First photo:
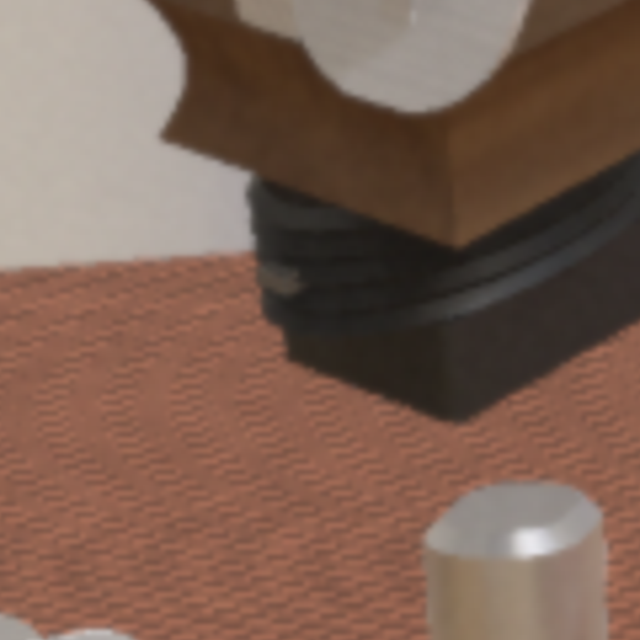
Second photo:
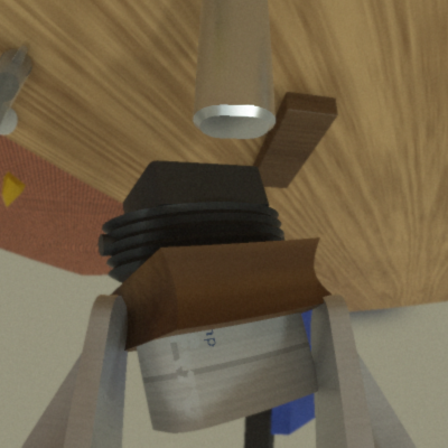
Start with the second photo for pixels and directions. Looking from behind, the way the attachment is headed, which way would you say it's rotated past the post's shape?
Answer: Clockwise.
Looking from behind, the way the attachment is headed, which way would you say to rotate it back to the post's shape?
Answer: Counterclockwise.
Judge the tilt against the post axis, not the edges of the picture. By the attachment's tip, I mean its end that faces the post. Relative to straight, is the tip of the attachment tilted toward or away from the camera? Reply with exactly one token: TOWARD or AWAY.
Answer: AWAY
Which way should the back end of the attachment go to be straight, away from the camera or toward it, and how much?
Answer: Away from the camera, 2 degrees.
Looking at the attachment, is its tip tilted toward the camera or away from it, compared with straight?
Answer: away
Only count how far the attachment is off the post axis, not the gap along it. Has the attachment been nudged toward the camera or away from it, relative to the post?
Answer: Away from it
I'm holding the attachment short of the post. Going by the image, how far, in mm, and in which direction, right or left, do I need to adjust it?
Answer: 12 mm, right
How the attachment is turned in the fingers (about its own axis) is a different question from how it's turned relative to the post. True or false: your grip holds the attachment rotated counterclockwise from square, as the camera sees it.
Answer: False
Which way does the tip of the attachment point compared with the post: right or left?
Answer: Left
